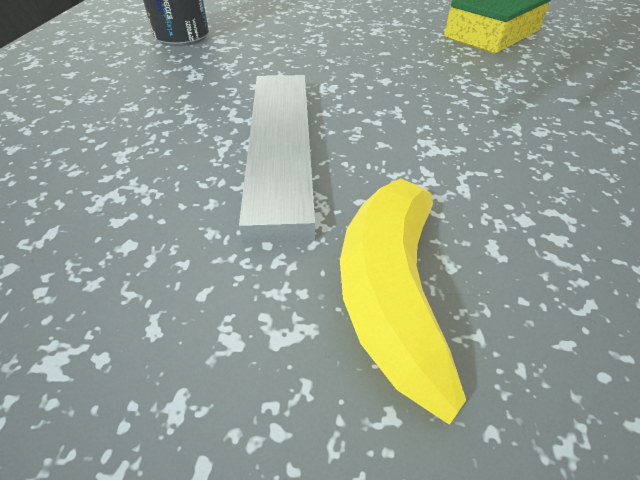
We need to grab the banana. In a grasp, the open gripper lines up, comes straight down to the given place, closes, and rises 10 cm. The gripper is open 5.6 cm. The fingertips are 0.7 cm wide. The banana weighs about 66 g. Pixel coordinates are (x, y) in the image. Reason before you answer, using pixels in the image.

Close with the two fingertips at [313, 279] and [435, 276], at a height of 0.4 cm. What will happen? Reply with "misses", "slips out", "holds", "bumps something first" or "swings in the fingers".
Way in: clear.
The fingers overlap it by 2.5 cm from their tips.
Width at the pads: 3.3 cm
Once gripped, the pads press on it about 5° from head-on.
Weight: about 66 g
Center of mass: [392, 265], 0.6 cm horizontally from the middle of where it's gripped
The pads can hold that.
Answer: holds
